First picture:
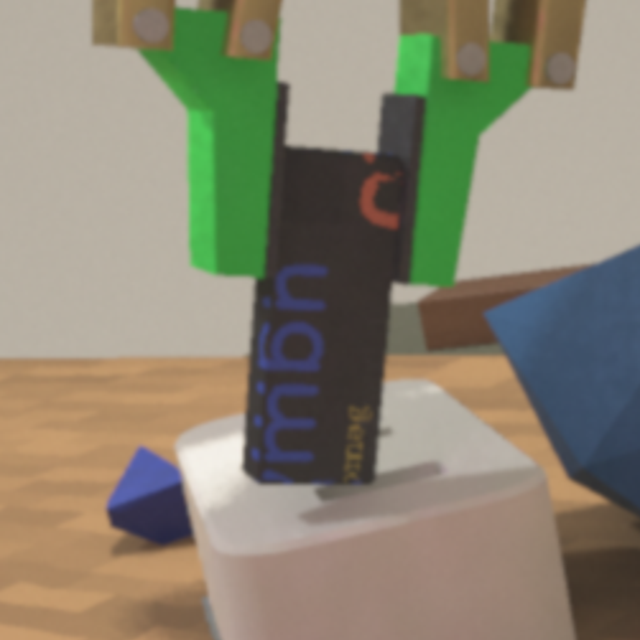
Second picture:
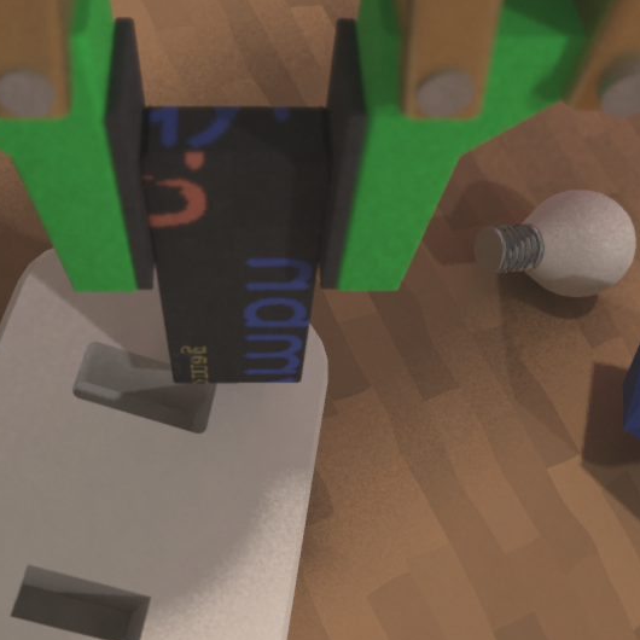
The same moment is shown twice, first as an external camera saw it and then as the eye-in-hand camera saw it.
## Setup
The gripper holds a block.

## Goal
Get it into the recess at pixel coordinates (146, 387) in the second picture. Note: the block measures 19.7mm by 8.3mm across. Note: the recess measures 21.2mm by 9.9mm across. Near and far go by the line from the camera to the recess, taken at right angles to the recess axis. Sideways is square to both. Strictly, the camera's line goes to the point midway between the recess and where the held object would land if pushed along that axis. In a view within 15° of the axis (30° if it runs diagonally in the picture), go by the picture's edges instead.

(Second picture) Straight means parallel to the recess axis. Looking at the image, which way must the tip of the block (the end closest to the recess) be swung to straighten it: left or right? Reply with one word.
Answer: left

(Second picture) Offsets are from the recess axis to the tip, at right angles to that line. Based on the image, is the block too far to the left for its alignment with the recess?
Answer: No

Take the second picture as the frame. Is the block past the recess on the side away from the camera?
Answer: Yes

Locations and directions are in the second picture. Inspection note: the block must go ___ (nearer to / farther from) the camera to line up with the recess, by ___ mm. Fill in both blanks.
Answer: Nearer to, 9 mm

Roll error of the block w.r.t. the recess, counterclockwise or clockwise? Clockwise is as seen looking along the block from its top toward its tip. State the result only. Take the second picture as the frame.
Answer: counterclockwise
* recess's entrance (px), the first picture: (380, 480)
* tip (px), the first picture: (307, 481)
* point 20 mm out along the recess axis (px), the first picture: (357, 360)
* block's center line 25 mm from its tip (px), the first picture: (320, 322)
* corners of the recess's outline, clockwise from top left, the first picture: (312, 488), (437, 459), (450, 472), (321, 502)
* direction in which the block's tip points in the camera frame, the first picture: [-0.09, 0.97, 0.22]
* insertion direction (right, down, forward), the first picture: [0.19, 0.94, 0.27]
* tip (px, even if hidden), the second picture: (237, 361)
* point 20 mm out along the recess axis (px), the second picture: (173, 330)
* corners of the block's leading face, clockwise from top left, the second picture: (179, 342), (294, 342), (296, 381), (178, 382)
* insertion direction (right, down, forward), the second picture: [-0.29, 0.46, 0.84]
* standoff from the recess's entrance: 4 mm
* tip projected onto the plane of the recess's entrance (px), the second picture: (230, 372)
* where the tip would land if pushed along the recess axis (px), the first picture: (313, 507)
